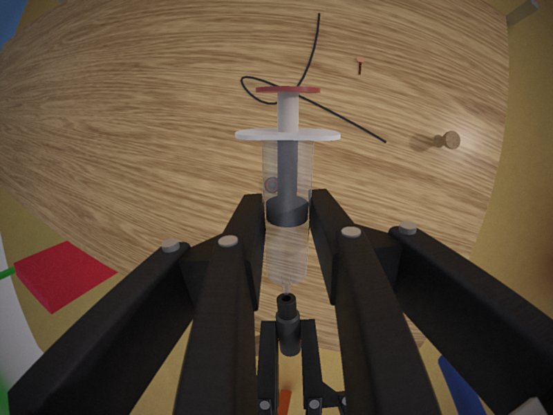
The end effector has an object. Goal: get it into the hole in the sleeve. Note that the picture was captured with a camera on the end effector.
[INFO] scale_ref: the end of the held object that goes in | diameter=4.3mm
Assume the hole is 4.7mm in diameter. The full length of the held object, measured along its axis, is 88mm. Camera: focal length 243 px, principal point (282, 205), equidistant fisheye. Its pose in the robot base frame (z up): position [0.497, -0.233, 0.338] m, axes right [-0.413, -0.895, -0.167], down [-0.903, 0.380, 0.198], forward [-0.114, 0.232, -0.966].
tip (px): (286, 291)
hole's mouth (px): (286, 298)
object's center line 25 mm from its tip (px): (286, 249)
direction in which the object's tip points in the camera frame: [0.00, 0.91, 0.42]
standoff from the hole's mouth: 3 mm
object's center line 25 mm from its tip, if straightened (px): (282, 247)
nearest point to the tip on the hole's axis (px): (285, 293)
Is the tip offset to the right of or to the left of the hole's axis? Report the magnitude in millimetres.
0 mm
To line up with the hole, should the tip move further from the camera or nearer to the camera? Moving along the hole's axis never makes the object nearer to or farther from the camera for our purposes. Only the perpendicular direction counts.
nearer
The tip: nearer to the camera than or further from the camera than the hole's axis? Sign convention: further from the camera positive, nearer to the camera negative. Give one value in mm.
1
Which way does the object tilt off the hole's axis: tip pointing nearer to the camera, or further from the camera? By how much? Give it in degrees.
further, 4°
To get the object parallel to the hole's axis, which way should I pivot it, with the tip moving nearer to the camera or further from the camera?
nearer
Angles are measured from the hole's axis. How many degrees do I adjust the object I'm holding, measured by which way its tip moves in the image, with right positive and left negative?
4°
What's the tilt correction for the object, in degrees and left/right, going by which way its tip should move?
4° right
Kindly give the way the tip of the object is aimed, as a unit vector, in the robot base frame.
[-0.87, 0.44, -0.22]
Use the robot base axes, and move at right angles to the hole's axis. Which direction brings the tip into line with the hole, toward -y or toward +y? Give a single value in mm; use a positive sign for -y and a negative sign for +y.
0
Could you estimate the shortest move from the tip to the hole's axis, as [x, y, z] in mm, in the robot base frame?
[-0.2, 0.1, 1.2]
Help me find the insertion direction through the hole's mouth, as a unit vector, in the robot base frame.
[-0.91, 0.37, -0.17]
